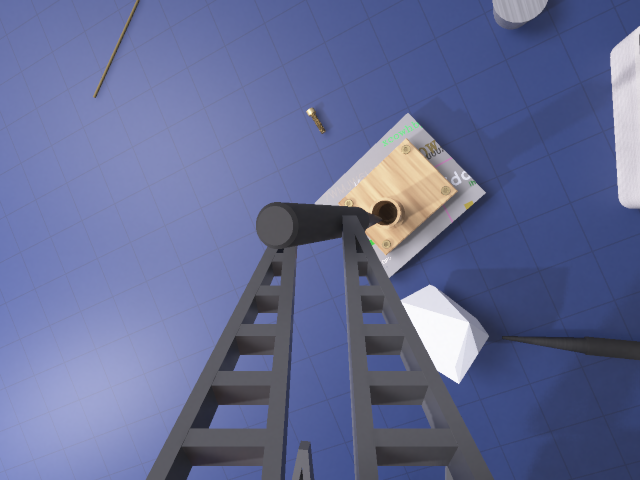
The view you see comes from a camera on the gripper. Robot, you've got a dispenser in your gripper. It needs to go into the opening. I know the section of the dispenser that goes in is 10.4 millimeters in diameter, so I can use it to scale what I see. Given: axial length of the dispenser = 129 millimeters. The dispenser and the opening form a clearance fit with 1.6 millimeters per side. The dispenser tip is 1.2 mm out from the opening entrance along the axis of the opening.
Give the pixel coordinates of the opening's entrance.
(384, 212)

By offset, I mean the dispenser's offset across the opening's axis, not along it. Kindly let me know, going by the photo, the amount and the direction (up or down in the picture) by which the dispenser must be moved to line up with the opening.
Up, 3.4 mm

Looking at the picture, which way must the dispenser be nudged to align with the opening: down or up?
Up

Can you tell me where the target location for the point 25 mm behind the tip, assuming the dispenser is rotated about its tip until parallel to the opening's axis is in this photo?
(376, 219)

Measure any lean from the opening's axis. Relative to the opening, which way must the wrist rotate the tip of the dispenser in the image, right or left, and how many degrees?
Left, 8 degrees

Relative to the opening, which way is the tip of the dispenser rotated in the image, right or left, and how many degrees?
Right, 8 degrees

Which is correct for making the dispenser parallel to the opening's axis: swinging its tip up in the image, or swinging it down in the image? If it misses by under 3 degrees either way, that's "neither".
neither

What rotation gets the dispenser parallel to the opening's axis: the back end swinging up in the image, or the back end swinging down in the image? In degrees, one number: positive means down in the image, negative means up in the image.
-1

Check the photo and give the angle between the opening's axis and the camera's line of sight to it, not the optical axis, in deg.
3

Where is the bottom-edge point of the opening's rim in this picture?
(384, 225)

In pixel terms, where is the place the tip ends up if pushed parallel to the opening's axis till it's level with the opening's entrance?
(380, 219)

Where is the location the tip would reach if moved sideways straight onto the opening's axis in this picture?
(384, 212)

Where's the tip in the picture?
(380, 219)

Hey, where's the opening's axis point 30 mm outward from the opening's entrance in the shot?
(381, 212)

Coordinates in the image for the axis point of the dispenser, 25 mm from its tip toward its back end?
(369, 219)

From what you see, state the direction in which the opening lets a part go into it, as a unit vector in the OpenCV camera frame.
[0.21, -0.05, 0.98]

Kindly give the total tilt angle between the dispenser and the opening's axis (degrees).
8
